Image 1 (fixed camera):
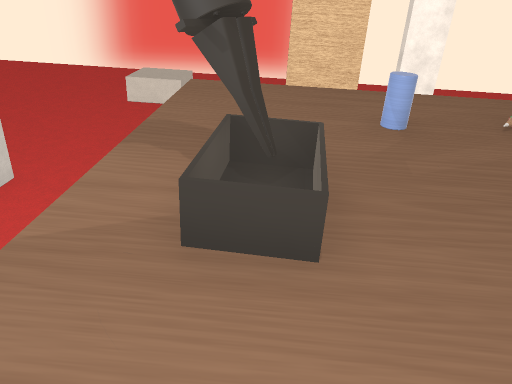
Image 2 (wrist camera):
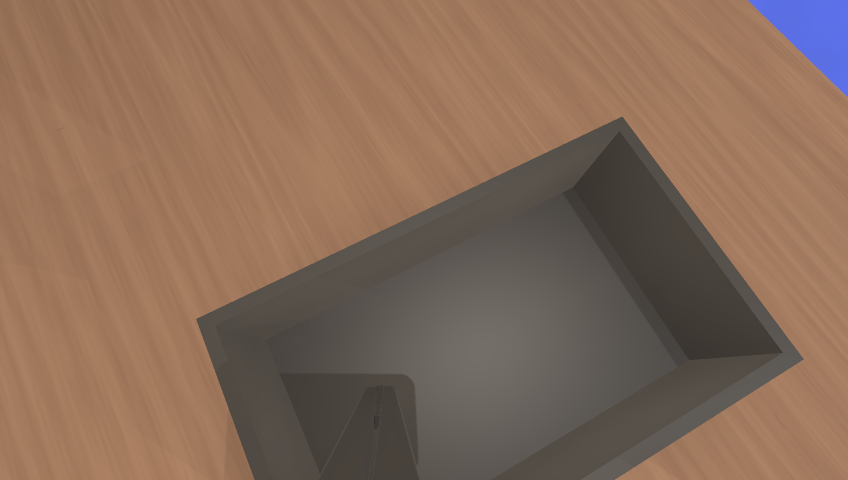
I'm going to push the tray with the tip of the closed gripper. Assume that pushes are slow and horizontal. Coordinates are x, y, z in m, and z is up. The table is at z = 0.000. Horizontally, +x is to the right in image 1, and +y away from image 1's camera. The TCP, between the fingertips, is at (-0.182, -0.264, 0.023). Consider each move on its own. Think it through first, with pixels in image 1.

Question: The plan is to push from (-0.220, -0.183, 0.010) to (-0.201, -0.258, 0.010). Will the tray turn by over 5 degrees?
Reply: Center of mass: (263, 181)
Path: (232, 138) to (249, 168)
The line of the push goes through the center of mass.
That leaves almost no lever to turn it.
Answer: No

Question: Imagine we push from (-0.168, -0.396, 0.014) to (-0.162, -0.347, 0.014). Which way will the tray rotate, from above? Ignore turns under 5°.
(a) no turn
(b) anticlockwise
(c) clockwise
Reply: Center of mass: (263, 181)
Path: (306, 264) to (307, 219)
Looking along the push, its line passes 0.034 m right of the center of mass.
Pushing on the right turns it counterclockwise.
Answer: b

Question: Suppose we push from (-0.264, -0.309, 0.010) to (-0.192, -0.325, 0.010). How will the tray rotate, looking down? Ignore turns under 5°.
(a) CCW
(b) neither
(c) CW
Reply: Center of mass: (263, 181)
Path: (162, 190) to (260, 205)
Looking along the push, its line passes 0.026 m right of the center of mass.
Pushing on the right turns it counterclockwise.
Answer: a

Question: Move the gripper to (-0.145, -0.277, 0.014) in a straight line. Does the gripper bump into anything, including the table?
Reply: Path of the gripper's tip: (272, 156) to (318, 175)
Height above the table: 0.023 m to 0.014 m
After 0.034 m, a finger hits the tray at (315, 168).
Answer: Yes.

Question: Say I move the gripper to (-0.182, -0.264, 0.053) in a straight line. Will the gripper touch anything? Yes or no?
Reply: Path of the gripper's tip: (272, 156) to (275, 122)
Height above the table: 0.023 m to 0.053 m
Nothing is in the way.
Answer: No

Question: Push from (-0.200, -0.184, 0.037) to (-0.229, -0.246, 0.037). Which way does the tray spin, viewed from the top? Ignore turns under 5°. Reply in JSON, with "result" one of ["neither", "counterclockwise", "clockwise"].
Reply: Center of mass: (263, 181)
Path: (252, 113) to (218, 131)
Looking along the push, its line passes 0.057 m right of the center of mass.
Pushing on the right turns it counterclockwise.
Answer: {"result": "counterclockwise"}
